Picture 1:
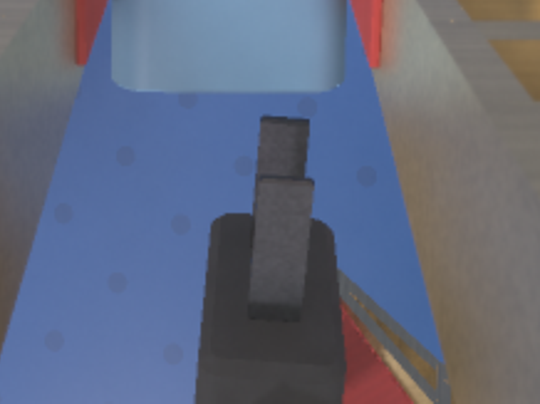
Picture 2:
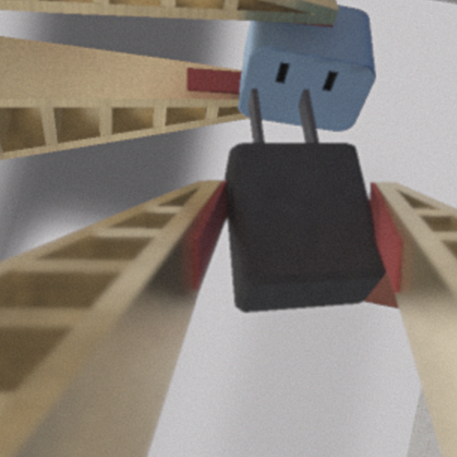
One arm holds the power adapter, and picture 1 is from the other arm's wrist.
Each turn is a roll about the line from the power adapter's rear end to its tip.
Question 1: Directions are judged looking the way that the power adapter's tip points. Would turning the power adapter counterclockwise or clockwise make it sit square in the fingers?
counterclockwise
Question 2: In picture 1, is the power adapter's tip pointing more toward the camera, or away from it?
toward
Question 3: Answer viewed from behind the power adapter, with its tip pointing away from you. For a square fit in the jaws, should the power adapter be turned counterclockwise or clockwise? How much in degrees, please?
counterclockwise, 11°
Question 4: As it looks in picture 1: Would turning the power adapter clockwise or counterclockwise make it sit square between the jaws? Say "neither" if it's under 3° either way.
clockwise
